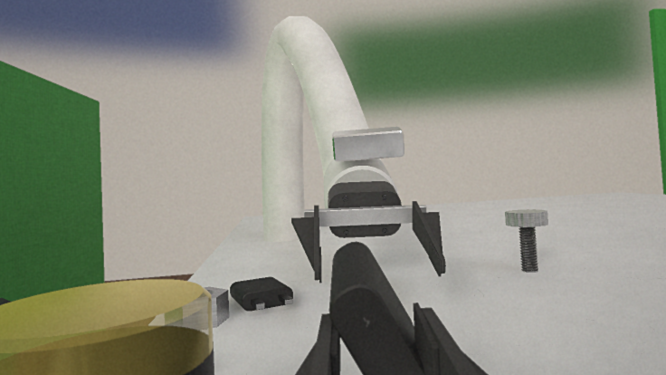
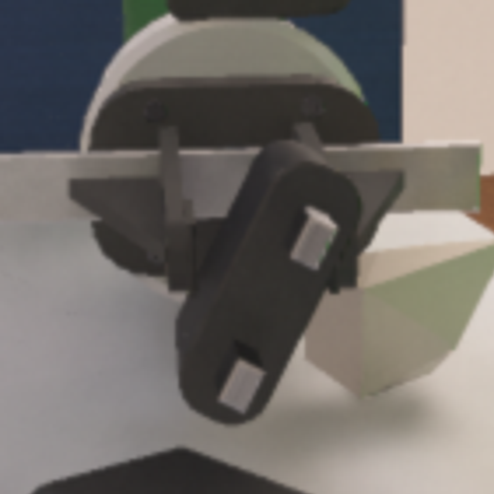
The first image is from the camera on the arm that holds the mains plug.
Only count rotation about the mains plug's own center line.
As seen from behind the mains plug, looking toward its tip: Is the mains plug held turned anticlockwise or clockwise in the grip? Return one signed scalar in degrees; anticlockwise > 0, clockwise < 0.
+27
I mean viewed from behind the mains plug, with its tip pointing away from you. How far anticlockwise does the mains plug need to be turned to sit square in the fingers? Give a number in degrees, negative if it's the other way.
-27
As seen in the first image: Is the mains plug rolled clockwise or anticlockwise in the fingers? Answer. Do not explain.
anticlockwise
